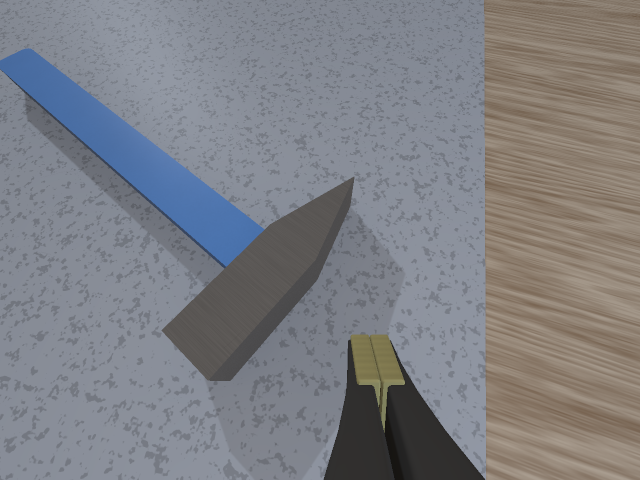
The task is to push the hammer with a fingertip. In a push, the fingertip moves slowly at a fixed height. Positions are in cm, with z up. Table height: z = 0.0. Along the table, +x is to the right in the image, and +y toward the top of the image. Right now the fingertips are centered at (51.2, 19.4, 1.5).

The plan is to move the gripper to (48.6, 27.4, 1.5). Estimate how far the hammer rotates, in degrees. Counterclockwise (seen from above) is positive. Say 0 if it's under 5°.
29

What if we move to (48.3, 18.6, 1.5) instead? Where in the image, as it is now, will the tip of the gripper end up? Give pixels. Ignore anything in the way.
(281, 384)

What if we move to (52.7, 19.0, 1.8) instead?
(416, 371)
